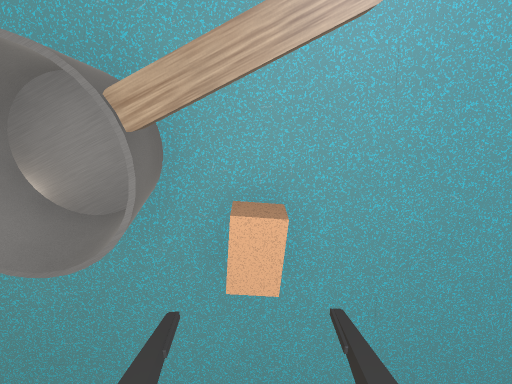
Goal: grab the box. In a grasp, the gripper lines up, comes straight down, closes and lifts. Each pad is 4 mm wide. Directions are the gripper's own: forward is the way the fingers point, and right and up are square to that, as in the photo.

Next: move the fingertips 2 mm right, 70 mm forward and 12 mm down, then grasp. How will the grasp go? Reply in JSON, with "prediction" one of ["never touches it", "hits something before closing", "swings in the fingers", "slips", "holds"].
{"prediction": "holds"}
